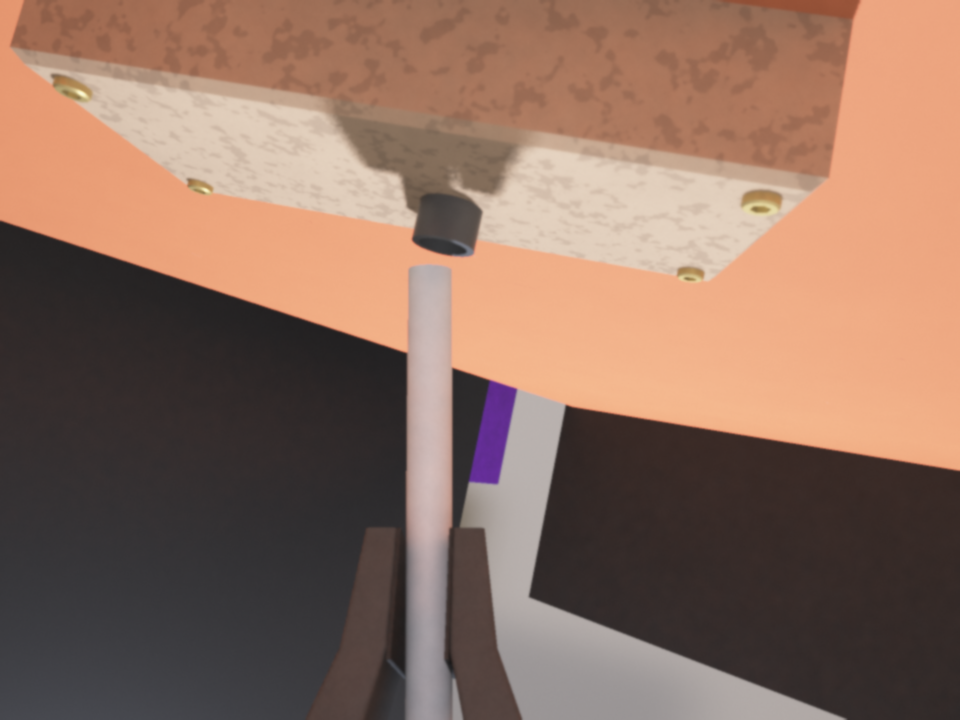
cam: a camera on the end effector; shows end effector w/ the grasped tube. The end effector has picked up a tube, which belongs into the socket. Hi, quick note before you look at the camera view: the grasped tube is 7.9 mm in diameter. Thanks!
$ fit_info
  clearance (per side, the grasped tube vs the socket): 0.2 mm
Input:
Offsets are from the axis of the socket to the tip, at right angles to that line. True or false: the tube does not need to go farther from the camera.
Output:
True
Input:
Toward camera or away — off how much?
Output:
9.3 mm away from the camera.
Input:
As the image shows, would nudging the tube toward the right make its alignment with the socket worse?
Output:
No
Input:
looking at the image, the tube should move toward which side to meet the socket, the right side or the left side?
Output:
the right side
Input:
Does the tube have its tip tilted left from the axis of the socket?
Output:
yes
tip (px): (430, 269)
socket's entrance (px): (442, 246)
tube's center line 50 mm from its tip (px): (429, 554)
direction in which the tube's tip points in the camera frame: [-0.01, -0.99, 0.11]
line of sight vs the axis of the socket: 75°
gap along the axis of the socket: 2.2 mm
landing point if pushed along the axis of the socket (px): (432, 258)
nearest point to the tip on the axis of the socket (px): (440, 259)
